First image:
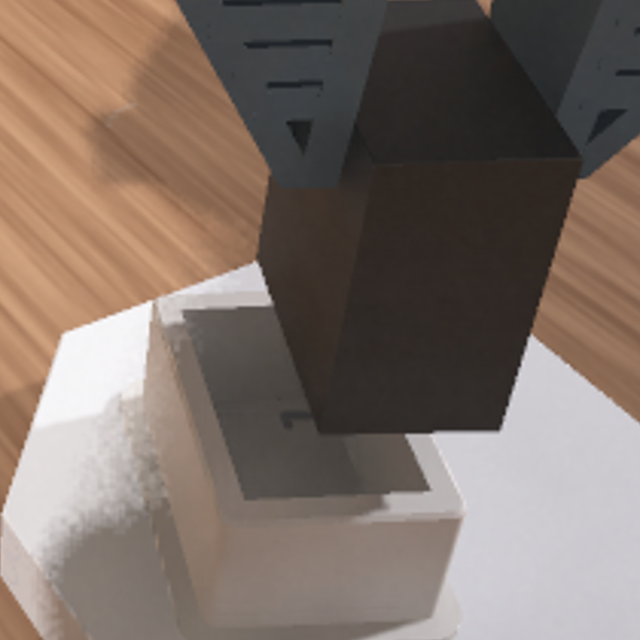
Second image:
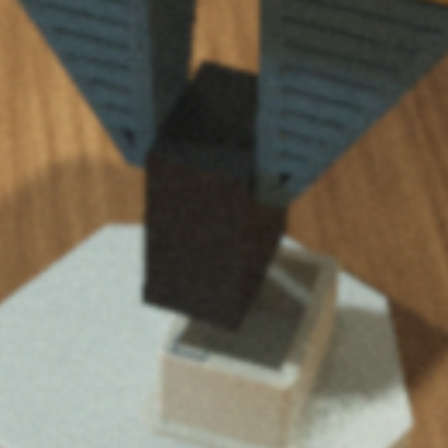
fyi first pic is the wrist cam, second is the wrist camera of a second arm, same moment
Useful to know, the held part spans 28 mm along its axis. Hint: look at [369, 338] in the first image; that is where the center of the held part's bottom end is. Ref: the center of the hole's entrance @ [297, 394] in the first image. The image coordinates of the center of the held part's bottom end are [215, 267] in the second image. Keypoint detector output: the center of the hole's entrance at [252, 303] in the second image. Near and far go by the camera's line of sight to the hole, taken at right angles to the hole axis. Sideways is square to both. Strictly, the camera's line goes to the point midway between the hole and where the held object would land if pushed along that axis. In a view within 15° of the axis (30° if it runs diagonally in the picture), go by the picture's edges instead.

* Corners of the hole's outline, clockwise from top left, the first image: [180, 309], [343, 301], [431, 491], [244, 500]
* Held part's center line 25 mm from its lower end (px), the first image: [421, 106]
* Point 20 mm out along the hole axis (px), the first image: [330, 222]
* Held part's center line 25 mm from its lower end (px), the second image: [223, 135]
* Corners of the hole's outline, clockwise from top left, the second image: [225, 239], [323, 264], [280, 372], [176, 343]
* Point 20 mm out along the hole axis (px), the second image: [260, 201]
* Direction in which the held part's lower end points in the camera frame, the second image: [-0.03, 0.77, 0.64]
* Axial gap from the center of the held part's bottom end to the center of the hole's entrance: 5.9 mm
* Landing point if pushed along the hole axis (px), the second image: [214, 296]
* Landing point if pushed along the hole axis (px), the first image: [358, 386]
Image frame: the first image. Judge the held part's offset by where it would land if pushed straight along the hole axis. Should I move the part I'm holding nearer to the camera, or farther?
I should move it nearer.
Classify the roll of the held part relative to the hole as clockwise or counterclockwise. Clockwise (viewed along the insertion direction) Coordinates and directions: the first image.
Clockwise
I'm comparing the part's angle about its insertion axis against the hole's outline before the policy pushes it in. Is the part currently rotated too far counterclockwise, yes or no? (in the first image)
No.
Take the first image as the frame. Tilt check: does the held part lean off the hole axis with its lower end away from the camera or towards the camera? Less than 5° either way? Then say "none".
none
